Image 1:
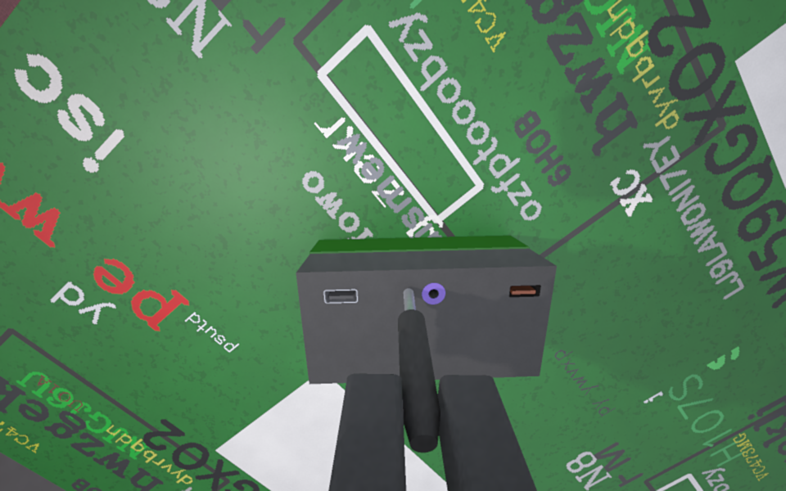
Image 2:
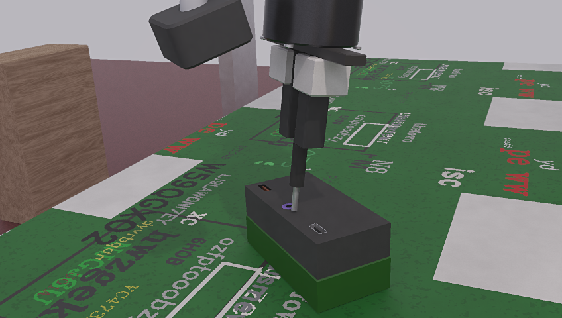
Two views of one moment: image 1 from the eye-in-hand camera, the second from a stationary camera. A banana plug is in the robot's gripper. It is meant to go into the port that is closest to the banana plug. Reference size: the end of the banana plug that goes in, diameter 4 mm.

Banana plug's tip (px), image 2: [294, 211]
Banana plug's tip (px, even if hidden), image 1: [408, 291]
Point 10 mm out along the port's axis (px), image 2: [288, 192]
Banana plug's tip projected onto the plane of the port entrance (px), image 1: [408, 290]
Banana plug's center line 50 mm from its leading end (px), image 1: [419, 403]
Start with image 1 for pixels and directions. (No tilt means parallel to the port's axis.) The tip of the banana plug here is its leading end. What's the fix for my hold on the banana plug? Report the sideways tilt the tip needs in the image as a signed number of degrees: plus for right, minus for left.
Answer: -3°
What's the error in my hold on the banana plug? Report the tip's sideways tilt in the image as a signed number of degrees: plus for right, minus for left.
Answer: 3°
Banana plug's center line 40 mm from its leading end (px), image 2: [299, 152]
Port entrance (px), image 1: [433, 293]
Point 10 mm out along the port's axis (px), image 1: [438, 305]
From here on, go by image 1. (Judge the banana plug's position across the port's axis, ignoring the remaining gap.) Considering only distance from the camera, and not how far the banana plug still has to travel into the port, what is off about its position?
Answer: It is too close to the camera
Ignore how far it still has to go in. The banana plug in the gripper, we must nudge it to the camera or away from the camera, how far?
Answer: Away from the camera, 4.3 mm.
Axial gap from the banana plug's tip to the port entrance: 1.3 mm
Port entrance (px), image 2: [288, 206]
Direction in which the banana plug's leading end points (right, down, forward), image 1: [-0.01, -0.41, 0.91]
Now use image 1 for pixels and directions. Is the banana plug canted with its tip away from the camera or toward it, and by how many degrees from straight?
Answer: Tip toward the camera, 6°
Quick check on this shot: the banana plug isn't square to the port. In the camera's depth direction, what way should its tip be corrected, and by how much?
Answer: Away from the camera, 6°
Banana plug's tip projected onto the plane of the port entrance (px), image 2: [294, 212]
